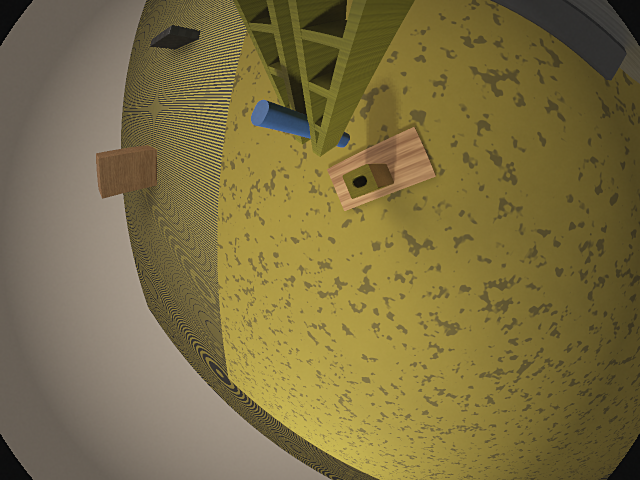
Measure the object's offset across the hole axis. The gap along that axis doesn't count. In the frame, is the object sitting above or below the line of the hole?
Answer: Above
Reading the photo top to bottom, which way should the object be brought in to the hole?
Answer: Toward the bottom
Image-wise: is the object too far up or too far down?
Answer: Too far up
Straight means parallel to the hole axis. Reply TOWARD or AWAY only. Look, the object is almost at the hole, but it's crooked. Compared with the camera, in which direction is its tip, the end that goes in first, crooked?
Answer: AWAY
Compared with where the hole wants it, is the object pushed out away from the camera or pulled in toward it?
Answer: Pushed out
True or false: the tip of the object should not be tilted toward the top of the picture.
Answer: False
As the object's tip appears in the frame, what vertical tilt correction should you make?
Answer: Tip tilted up
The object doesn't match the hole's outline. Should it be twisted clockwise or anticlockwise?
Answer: clockwise
